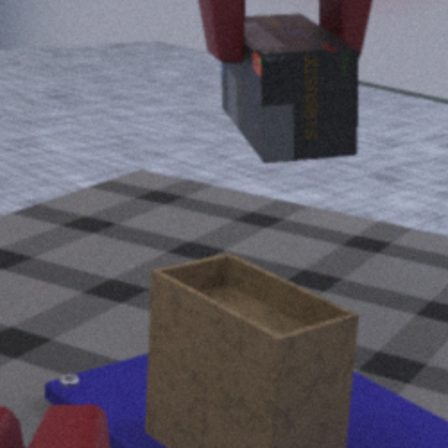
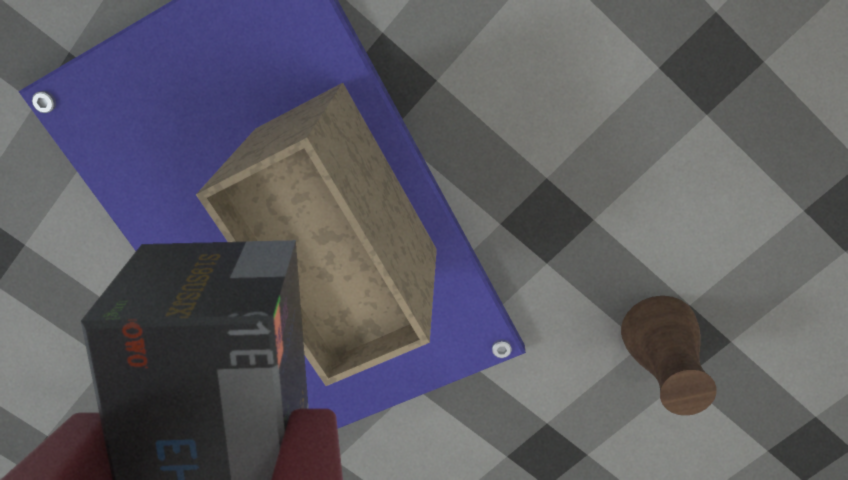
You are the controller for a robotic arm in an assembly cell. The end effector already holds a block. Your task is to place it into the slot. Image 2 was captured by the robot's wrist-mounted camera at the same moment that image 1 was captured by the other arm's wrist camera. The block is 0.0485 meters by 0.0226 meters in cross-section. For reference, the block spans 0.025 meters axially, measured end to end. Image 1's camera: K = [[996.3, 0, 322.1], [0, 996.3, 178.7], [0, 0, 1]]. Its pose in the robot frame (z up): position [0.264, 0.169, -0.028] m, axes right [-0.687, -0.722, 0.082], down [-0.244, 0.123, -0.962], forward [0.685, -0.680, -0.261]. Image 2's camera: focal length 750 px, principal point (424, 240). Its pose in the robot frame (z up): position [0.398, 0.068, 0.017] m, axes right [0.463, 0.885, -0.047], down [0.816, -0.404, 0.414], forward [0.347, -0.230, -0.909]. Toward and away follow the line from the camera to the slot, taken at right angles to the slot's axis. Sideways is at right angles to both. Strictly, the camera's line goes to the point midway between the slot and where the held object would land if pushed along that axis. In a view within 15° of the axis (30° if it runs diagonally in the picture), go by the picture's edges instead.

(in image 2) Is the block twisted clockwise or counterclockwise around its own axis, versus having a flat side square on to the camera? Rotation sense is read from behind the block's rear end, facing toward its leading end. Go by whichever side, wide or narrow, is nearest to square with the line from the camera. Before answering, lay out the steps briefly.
Across its leading end, its midline runs from (169, 382) to (302, 378)
Square to the camera, that would run from (171, 361) to (299, 398)
So it's rolled about 21° counterclockwise
So: Counterclockwise
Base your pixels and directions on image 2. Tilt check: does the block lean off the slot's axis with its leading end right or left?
Left
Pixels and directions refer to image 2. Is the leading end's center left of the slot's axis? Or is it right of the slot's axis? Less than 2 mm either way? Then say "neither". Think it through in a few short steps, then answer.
Leading end at (236, 380), slot at (317, 271)
Gap along the axis ≈ 44.0 mm
Pushed straight in, it lands at (292, 260)
Its miss has a component of 26.8 px left
Scale that way ≈ 4.7 px/mm
Offset = 26.8 / 4.7 = 5.7 mm
So: Left
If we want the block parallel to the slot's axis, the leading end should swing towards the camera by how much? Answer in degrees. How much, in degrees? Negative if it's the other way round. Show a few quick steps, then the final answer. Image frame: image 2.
Leading end at (236, 380)
20 mm back along its center line: (209, 460)
If it were straight, that would be at (196, 465)
The difference has a component of 9.1 px towards the camera
At about 5.6 px/mm, that's 9.1 / 5.6 = 1.6 mm
Its rear end leans asin(1.6 / 20) = 5° that way, so its leading end points away from the camera
So: +5
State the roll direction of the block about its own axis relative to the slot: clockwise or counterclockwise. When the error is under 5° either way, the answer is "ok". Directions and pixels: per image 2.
Clockwise
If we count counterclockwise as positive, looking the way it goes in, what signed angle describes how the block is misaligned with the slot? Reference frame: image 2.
-27°
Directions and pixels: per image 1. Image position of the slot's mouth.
(251, 291)
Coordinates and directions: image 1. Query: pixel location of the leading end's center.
(284, 131)
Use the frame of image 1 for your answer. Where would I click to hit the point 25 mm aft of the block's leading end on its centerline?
(283, 33)
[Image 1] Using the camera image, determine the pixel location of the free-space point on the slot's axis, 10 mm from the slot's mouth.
(254, 256)
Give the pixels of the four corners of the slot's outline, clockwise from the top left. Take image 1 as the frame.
(159, 271), (228, 255), (350, 313), (279, 335)
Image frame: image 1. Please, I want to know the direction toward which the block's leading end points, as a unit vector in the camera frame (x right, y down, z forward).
[0.00, 0.94, 0.33]
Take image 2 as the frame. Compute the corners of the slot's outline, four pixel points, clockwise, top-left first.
(206, 197), (304, 148), (419, 339), (328, 378)
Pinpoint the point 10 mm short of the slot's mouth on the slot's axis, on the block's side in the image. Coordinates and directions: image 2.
(308, 293)
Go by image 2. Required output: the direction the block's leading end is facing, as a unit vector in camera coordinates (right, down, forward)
[-0.05, -0.37, 0.93]
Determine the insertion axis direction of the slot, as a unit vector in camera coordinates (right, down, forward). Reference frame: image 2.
[0.05, -0.41, 0.91]
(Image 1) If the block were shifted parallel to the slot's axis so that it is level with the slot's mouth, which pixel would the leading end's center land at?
(272, 294)
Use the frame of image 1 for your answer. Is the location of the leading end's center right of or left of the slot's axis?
Right
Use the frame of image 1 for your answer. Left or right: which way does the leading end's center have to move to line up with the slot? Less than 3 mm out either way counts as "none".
Left
